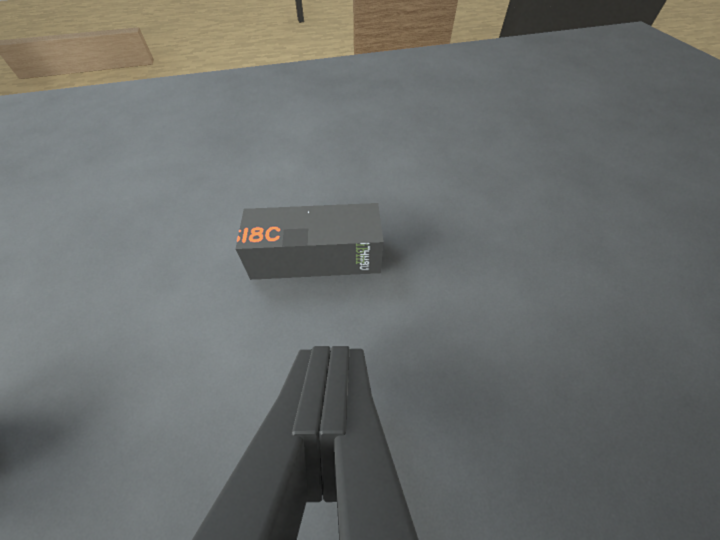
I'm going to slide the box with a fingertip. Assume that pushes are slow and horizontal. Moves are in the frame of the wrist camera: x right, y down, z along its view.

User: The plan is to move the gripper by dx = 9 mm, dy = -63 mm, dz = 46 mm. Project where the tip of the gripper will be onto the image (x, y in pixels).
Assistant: (357, 220)

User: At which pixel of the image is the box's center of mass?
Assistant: (313, 241)

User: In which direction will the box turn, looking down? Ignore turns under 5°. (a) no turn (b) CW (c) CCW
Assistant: c
